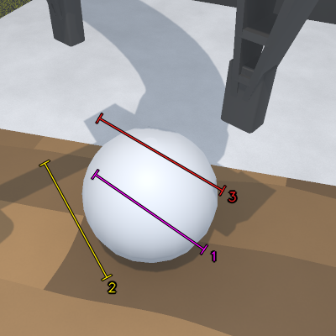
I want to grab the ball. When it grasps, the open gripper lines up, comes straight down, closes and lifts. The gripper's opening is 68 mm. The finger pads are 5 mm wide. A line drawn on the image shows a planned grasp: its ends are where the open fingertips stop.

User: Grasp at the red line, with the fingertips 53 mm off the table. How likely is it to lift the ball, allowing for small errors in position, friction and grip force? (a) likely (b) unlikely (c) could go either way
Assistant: b
